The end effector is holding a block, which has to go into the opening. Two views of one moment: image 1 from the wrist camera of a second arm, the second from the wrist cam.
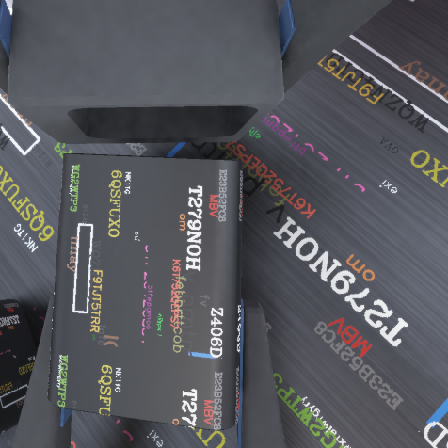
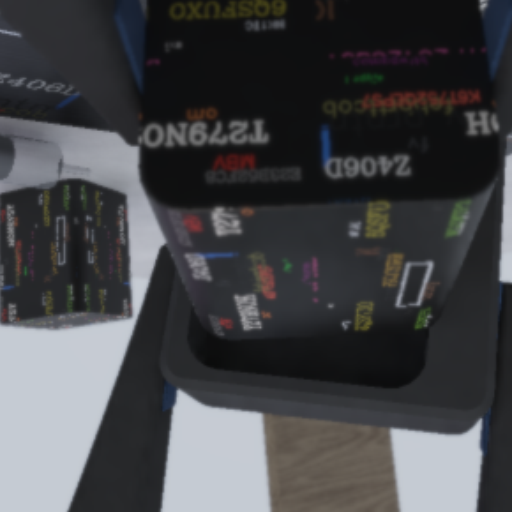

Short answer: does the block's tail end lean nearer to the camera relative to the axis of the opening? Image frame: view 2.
No
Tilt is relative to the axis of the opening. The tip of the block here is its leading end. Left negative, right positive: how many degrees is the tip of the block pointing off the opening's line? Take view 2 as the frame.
-4.6°
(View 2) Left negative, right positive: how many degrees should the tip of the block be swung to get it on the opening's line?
4.6°
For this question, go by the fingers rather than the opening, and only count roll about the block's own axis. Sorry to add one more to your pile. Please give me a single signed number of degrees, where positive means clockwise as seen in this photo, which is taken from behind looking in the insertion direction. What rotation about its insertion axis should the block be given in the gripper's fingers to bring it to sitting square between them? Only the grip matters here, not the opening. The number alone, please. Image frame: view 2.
1.6
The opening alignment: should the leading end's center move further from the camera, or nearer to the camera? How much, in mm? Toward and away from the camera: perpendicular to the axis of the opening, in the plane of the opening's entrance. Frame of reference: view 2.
Nearer, 5.9 mm
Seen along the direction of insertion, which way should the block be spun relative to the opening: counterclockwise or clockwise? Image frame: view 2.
It should be spun clockwise.
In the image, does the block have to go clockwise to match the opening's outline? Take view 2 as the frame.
Yes.
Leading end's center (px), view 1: (160, 159)
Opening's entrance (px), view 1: (161, 125)
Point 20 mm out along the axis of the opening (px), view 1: (162, 188)
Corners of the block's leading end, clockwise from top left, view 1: (55, 152), (243, 159), (241, 164), (104, 158)
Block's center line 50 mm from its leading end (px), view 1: (154, 320)
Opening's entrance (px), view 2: (315, 260)
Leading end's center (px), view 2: (317, 220)
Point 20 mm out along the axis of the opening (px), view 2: (308, 234)
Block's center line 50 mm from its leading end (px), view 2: (315, 105)
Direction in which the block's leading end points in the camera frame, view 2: [0.01, 0.43, 0.90]
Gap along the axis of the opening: 10.1 mm
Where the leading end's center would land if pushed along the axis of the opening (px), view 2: (320, 233)
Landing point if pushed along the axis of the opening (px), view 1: (160, 128)
